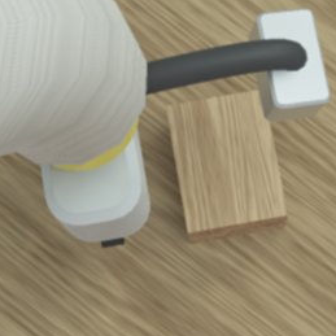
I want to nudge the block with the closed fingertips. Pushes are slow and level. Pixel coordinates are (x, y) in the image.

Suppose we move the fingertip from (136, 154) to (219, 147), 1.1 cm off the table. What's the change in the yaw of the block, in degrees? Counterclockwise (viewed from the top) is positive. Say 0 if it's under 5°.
-18
